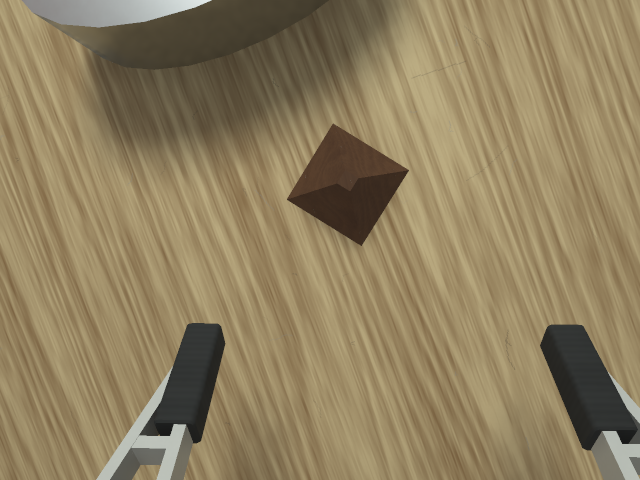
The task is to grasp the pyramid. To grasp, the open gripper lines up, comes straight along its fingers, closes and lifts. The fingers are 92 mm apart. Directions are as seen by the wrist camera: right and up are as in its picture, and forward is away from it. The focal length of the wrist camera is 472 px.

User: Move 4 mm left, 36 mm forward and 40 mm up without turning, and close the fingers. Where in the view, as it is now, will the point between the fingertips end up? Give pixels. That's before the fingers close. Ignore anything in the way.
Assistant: [355, 207]

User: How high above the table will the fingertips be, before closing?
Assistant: 14 mm

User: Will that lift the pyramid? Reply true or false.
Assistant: false
